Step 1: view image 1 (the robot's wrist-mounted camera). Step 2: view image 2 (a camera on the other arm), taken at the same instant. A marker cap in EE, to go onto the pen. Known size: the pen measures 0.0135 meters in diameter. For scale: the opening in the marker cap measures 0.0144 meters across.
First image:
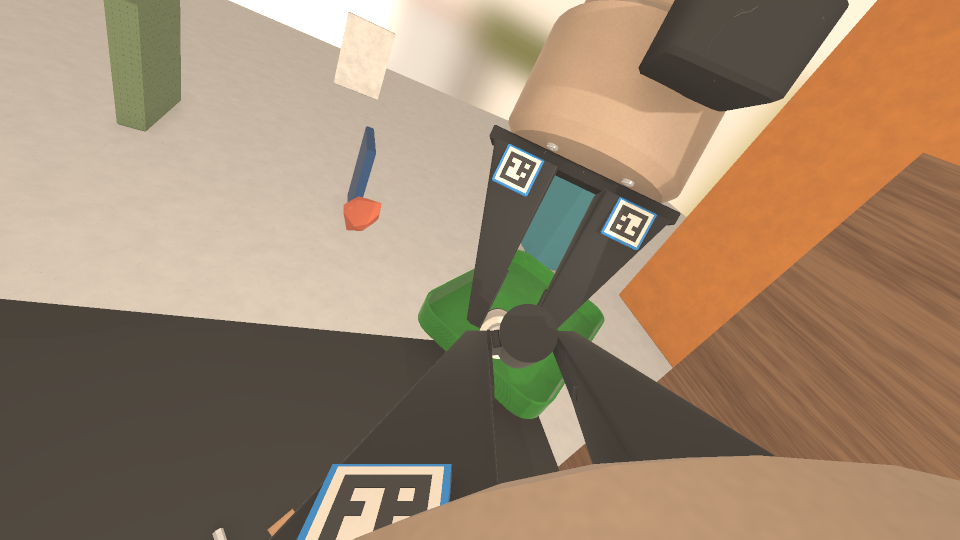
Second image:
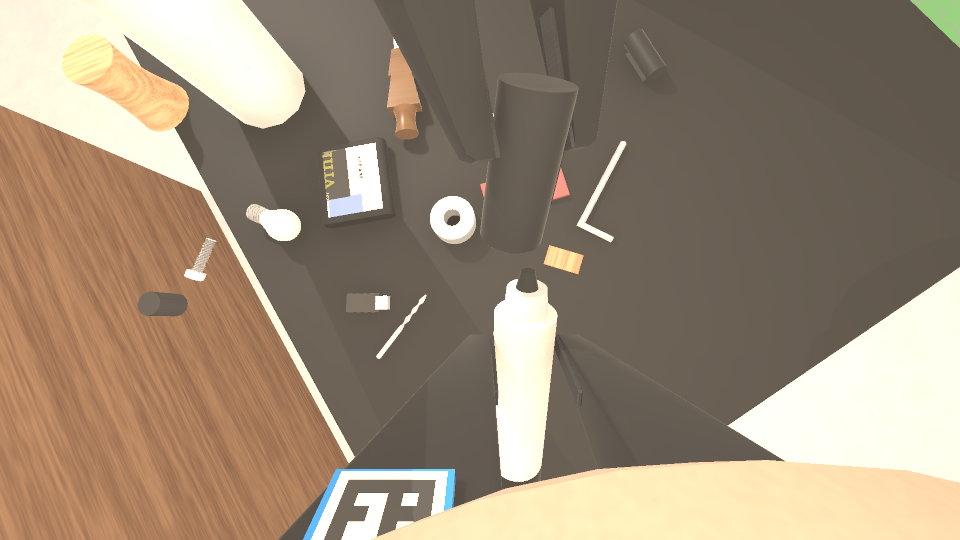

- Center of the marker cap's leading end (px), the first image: (517, 346)
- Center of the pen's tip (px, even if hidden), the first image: (500, 342)
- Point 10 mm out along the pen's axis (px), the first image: (500, 345)
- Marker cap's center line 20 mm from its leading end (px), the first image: (522, 339)
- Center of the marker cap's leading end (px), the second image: (510, 235)
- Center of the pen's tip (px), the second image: (528, 270)
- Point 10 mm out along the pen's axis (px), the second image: (530, 238)
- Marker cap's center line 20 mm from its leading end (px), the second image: (523, 164)
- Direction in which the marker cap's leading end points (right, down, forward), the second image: [-0.10, 0.78, 0.62]
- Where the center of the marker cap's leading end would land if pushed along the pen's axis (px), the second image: (509, 275)
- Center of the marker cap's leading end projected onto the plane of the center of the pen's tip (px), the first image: (515, 341)

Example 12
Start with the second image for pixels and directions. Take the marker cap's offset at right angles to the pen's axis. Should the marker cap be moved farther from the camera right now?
Yes

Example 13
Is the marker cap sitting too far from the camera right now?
No

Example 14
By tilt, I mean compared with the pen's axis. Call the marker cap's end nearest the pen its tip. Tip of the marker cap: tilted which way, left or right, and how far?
7.1° to the left

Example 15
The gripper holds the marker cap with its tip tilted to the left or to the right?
The tip is tilted to the left.

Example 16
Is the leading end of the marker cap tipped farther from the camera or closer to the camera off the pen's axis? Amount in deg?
12.5° farther

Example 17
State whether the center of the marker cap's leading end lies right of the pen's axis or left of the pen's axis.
Left

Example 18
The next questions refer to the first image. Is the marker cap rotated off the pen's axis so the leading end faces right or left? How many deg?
0.9° left
